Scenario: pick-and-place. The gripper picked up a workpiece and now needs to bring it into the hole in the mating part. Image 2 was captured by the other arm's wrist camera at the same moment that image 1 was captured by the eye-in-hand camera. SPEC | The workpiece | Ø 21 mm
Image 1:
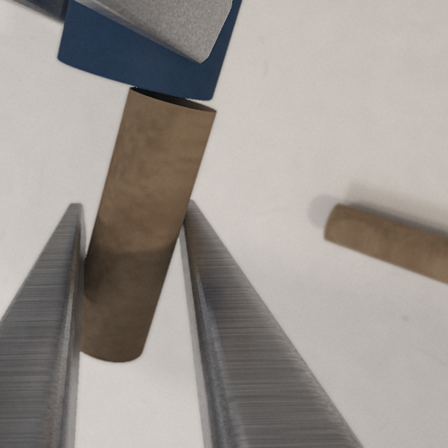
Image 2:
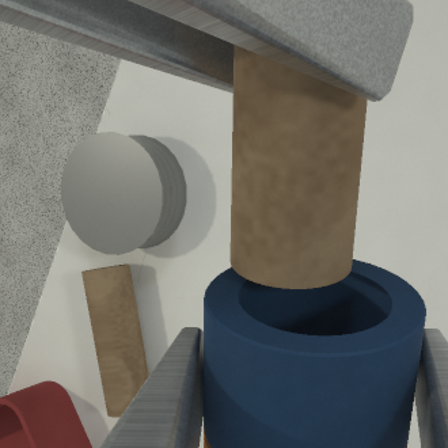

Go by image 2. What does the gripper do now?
Move the workpiece 4 mm right and 9 mm towards the camera. Then guide it straight in.
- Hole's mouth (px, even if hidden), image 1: [134, 79]
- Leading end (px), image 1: [173, 99]
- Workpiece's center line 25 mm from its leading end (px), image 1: [144, 199]
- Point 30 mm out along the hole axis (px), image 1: [103, 200]
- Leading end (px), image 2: [291, 262]
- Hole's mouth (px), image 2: [315, 297]
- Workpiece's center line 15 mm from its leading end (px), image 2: [295, 178]
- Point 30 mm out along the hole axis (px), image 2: [328, 116]
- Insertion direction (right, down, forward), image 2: [-0.05, 0.88, 0.47]
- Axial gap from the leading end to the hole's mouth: 2 mm
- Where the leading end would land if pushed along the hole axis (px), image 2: [290, 273]
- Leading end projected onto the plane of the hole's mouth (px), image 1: [175, 89]
